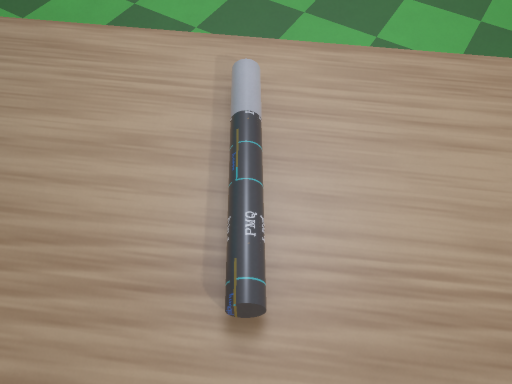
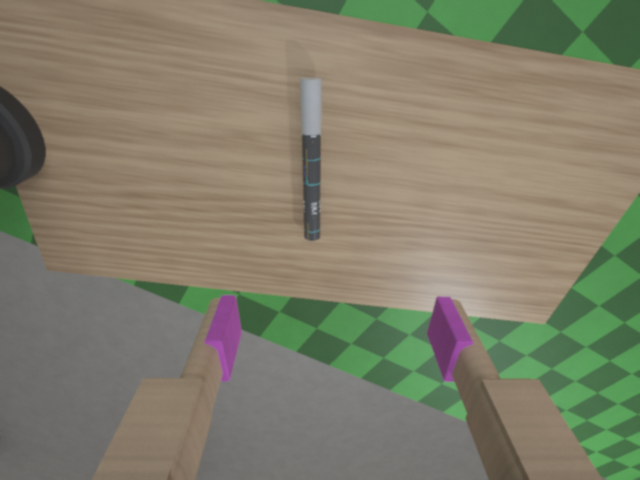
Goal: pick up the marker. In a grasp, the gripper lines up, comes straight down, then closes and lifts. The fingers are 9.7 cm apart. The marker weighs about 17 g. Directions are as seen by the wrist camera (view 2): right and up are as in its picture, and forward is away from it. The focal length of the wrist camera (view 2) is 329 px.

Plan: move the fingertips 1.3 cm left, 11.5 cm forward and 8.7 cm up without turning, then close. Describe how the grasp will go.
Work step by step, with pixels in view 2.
Open fingertips: [256, 181] and [370, 182]
Their height above the table: 1.9 cm
Way in: clear.
Between the pads: nothing. They close 0.3 cm short of it.
Answer: The fingers miss it, and close on air.

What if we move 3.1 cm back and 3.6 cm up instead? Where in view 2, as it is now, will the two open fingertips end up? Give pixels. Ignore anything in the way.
[220, 243] and [456, 245]

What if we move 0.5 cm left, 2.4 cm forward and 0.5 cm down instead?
[240, 314] and [408, 315]

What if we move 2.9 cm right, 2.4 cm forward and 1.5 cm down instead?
[300, 331] and [467, 331]

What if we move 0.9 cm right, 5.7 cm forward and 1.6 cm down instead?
[272, 319] and [415, 320]

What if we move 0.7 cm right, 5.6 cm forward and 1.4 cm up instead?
[270, 275] and [413, 275]

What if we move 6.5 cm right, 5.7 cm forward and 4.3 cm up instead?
[356, 232] and [498, 233]

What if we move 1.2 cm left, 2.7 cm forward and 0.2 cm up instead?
[229, 301] and [395, 302]

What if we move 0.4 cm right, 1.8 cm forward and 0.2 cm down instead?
[254, 311] and [427, 312]
